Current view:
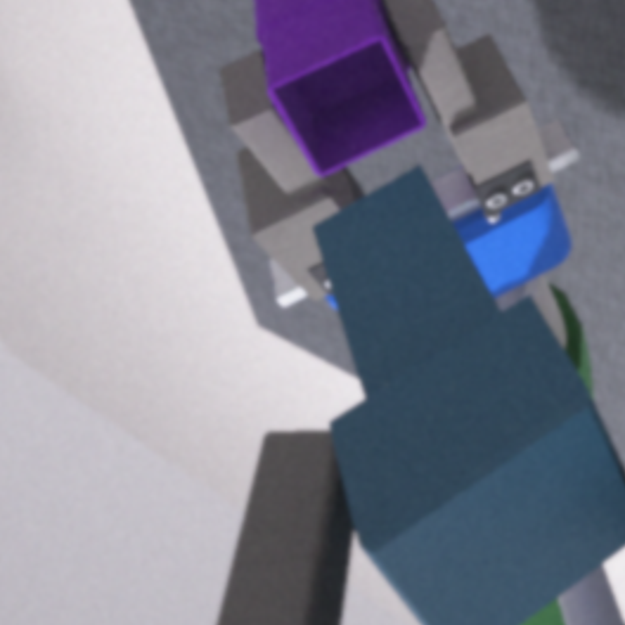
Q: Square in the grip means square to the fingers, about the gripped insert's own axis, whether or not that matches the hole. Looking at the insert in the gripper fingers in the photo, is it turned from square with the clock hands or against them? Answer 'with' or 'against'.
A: against
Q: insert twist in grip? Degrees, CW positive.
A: -20.6°
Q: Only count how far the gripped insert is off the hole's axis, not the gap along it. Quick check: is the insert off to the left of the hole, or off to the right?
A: It's off to the right.
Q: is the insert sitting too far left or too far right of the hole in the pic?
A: too far right
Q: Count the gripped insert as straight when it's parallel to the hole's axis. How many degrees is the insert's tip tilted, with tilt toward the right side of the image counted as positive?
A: -5.9°
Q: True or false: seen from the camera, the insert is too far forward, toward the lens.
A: False
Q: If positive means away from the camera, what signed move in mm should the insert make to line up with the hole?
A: -13.5 mm
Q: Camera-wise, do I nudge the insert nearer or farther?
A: nearer
